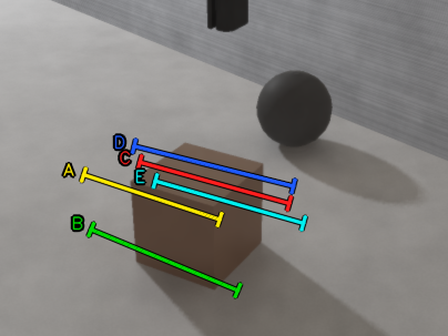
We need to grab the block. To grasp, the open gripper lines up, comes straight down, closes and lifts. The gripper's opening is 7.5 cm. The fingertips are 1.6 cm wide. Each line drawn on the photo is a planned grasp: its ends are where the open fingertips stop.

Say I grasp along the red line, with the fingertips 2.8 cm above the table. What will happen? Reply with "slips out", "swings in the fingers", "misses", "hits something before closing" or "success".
success
